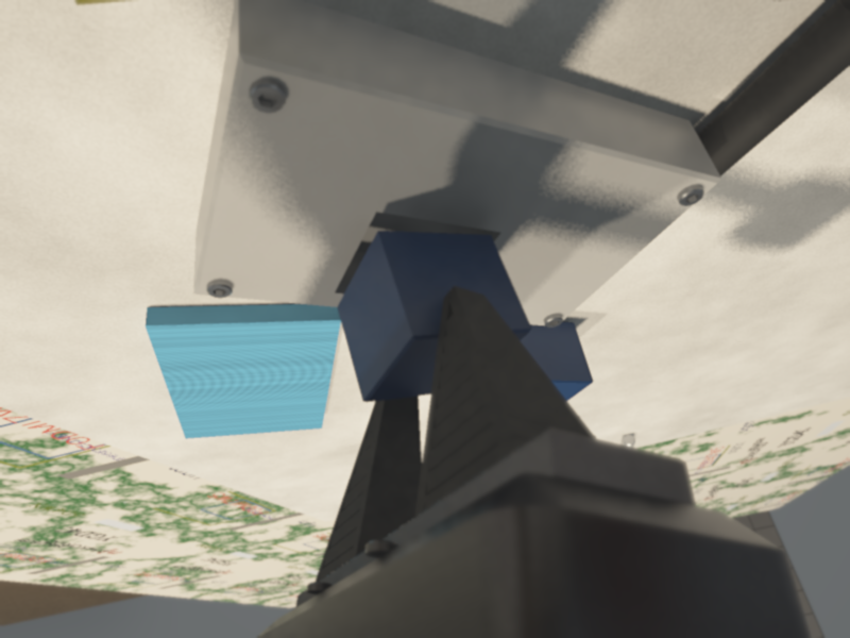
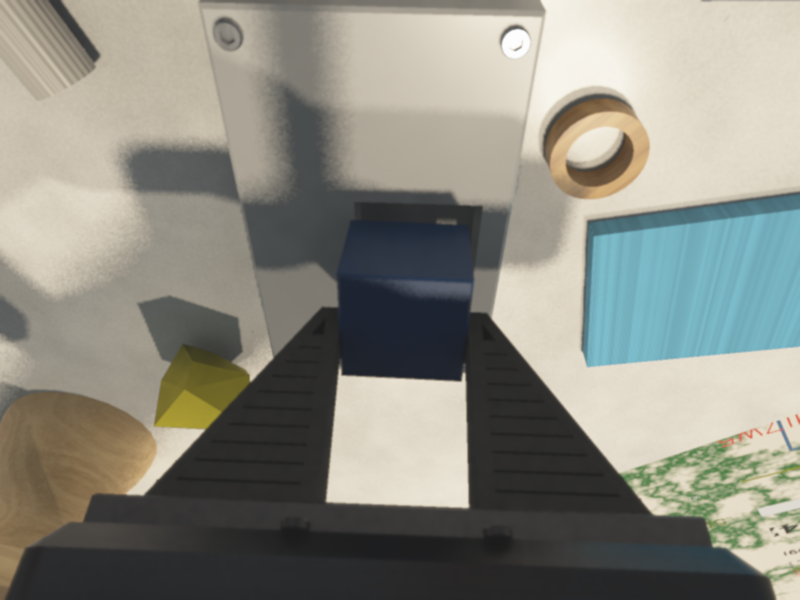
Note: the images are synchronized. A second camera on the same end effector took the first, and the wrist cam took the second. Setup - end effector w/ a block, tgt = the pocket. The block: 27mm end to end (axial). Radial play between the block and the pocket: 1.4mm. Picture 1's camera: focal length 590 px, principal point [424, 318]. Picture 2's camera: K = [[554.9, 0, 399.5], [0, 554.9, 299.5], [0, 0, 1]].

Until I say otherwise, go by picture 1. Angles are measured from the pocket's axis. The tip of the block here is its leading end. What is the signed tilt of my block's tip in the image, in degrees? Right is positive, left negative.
-8°
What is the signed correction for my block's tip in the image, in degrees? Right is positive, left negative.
8°
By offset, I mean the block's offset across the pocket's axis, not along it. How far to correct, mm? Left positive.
-1.1 mm
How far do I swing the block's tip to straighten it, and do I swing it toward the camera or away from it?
3°, away from the camera
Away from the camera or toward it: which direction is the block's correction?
Away from the camera.
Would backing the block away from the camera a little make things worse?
No
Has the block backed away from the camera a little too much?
No
